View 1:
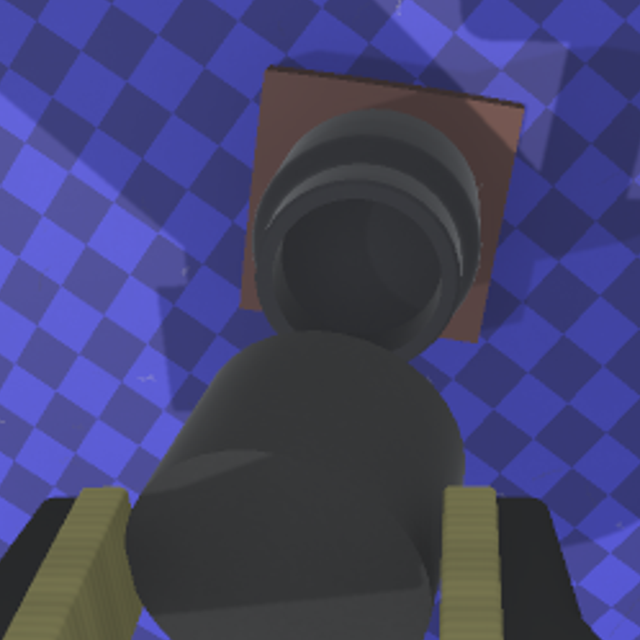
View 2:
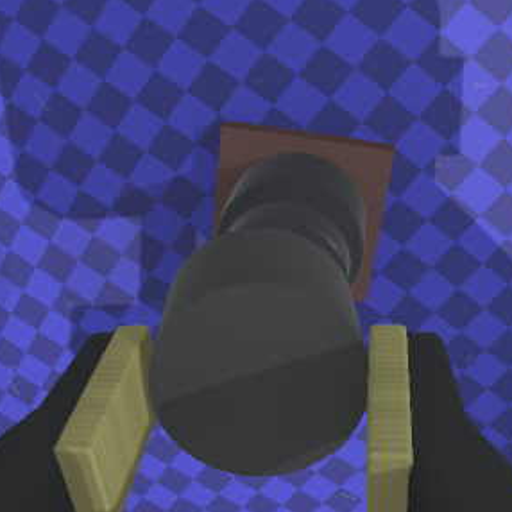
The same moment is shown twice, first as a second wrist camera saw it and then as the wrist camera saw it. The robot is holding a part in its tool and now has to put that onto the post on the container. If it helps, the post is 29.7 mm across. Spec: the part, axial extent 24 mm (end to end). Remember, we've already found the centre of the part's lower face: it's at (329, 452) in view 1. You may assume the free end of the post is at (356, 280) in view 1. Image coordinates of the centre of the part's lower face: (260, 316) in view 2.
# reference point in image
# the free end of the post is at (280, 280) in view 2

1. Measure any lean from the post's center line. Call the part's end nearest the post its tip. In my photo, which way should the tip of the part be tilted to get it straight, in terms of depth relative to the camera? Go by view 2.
Toward the camera
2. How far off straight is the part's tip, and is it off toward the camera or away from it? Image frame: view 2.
7°, away from the camera
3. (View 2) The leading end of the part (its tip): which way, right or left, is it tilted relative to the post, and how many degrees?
Left, 6°
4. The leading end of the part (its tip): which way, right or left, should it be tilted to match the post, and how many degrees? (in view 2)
Right, 6°
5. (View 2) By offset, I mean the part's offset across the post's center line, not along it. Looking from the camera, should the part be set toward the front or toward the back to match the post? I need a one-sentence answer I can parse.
It should be set toward the back.
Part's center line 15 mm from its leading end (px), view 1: (296, 528)
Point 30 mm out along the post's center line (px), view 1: (334, 368)
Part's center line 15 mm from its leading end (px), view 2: (259, 356)
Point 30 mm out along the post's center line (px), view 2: (261, 355)
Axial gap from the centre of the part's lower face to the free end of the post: 32.4 mm
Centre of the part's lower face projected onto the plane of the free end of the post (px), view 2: (281, 239)
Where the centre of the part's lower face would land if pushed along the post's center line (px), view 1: (353, 344)
